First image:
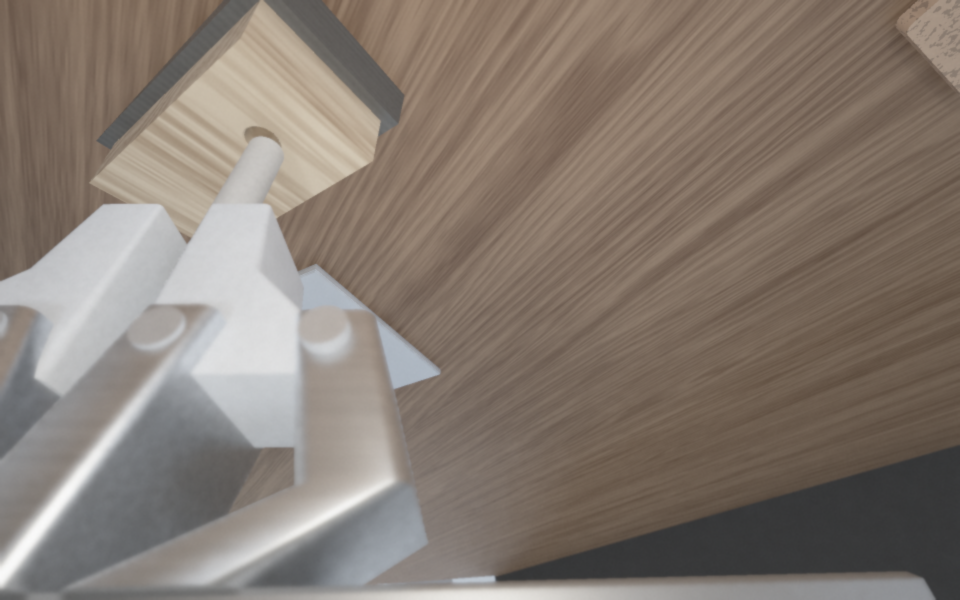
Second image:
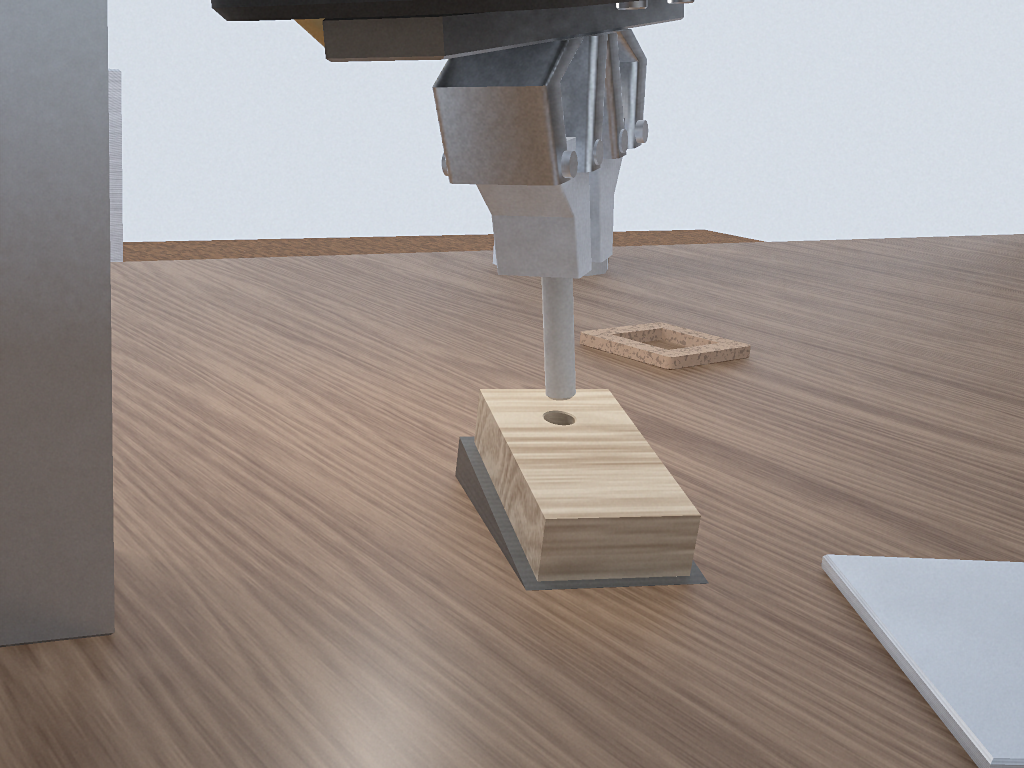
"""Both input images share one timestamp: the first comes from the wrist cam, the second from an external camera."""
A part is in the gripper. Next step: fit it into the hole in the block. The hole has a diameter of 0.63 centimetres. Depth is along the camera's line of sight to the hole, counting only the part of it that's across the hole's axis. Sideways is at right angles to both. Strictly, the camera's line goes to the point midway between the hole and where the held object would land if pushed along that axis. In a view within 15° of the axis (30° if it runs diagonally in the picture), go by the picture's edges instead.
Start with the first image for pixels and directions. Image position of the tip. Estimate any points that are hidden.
(267, 150)
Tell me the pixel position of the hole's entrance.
(262, 141)
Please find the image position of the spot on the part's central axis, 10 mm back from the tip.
(250, 181)
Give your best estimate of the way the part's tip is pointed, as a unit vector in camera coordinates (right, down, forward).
[-0.02, -0.75, 0.66]
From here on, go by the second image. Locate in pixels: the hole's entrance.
(559, 417)
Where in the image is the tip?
(560, 396)
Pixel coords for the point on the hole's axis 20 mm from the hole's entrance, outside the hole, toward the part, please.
(572, 324)
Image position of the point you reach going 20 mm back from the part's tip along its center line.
(557, 299)
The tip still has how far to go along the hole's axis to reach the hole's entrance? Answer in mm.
3.5 mm
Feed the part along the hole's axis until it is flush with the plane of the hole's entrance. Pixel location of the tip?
(558, 412)
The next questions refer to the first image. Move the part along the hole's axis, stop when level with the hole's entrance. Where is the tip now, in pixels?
(272, 137)
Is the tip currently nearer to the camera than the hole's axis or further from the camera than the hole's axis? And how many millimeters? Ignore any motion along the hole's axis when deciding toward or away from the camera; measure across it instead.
Nearer, 2.2 mm
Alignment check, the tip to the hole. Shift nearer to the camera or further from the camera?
Further
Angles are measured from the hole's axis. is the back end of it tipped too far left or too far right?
left
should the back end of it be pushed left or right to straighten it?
right
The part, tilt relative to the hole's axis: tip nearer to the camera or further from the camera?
Further
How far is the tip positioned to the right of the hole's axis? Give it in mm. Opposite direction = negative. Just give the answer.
1.3
